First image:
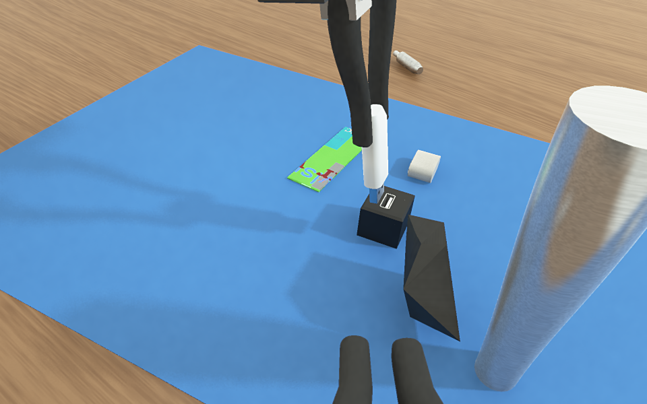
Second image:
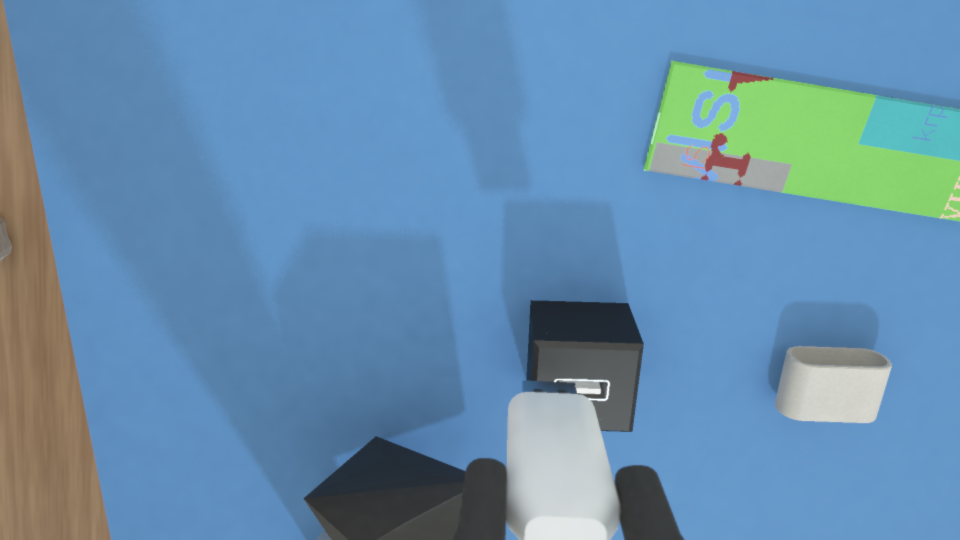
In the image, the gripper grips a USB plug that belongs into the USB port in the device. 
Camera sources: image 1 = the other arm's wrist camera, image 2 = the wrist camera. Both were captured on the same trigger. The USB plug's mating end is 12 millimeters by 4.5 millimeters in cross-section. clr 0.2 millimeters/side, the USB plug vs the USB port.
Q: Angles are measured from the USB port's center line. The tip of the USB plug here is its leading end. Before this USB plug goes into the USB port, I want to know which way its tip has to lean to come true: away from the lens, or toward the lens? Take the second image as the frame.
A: Toward the lens
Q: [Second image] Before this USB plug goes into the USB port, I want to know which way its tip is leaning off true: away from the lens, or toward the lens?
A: Away from the lens
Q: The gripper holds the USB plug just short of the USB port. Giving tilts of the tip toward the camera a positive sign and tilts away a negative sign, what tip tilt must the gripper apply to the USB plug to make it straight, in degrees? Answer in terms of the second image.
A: +9°
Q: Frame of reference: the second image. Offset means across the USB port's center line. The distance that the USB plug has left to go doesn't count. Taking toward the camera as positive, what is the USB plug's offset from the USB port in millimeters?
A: 6 mm
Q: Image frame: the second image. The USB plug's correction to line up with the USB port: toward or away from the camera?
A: Away
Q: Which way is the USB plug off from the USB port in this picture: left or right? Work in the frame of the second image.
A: left
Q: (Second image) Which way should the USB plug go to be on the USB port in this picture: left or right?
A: right
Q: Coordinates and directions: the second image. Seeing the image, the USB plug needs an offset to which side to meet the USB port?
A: The right
